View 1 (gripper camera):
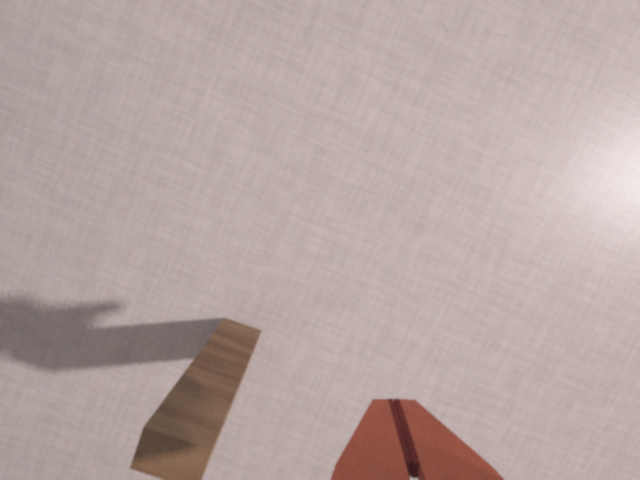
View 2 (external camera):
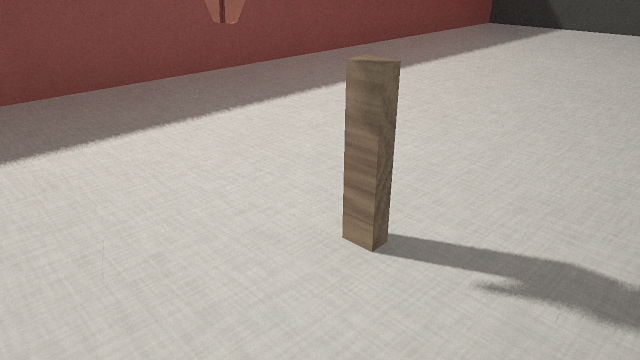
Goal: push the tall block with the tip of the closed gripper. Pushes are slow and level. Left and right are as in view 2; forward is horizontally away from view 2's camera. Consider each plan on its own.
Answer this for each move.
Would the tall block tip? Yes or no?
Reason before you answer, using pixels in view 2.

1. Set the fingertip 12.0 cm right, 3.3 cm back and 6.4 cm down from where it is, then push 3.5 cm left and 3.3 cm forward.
Center of mass: (368, 158)
Path: (438, 150) to (370, 131)
The push is 8.1 cm up, and the edge of the base is 1.3 cm past the center of mass.
Tipping takes table friction over about 0.2, and most tables have more.
Answer: Yes

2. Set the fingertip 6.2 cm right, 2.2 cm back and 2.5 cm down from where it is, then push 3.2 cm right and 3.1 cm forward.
Center of mass: (368, 158)
Path: (334, 76) to (386, 64)
The push is 12.0 cm up, and the edge of the base is 0.9 cm past the center of mass.
Tipping takes table friction over about 0.1, and most tables have more.
Answer: Yes
